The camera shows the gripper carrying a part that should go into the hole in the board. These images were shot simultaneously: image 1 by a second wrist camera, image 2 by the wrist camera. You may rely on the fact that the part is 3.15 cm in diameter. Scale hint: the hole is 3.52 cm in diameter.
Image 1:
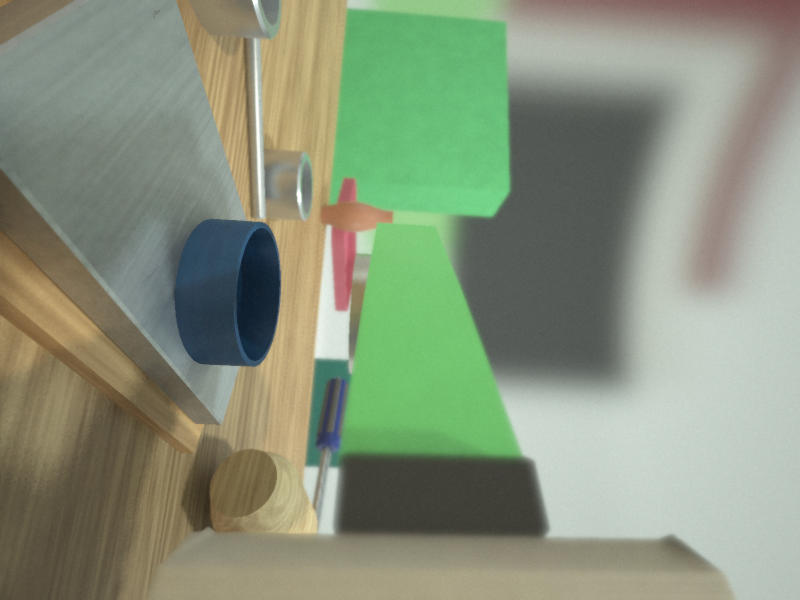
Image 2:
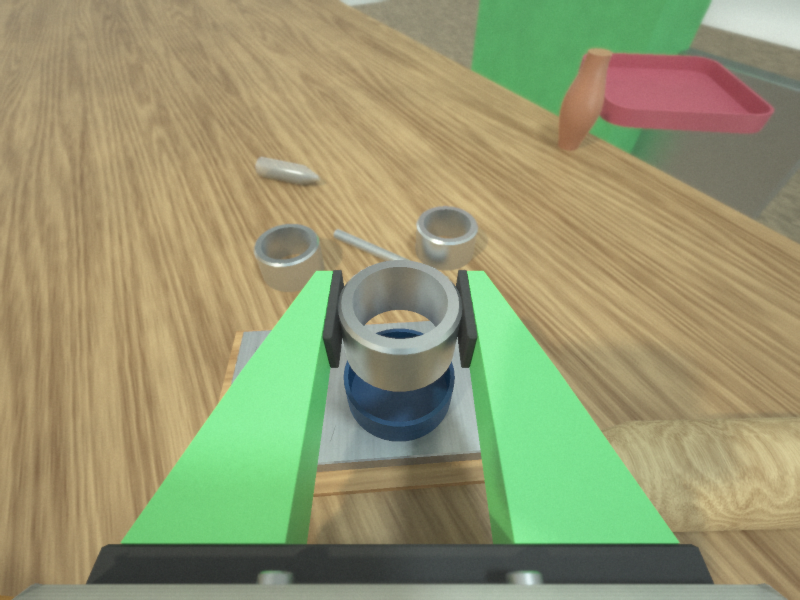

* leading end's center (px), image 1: [354, 313]
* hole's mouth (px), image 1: [261, 294]
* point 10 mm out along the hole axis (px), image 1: [299, 296]
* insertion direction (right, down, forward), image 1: [-1.00, -0.05, -0.04]
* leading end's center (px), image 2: [399, 342]
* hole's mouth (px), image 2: [399, 372]
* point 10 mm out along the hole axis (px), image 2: [399, 357]
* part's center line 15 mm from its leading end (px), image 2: [400, 308]
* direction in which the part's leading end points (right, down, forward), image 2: [-0.01, 0.66, 0.75]
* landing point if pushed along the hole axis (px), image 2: [399, 384]
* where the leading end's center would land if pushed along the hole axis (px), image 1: [257, 308]

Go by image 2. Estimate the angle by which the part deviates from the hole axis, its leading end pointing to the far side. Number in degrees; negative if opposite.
0

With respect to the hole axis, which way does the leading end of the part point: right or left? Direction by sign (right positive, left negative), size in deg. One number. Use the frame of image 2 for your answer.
0

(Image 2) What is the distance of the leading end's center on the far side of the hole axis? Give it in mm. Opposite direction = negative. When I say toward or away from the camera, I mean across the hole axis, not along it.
-4.6

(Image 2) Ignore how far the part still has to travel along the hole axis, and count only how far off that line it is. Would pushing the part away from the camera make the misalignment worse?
No

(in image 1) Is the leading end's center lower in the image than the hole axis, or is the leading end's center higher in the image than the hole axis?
lower

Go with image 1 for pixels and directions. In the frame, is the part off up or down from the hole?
down
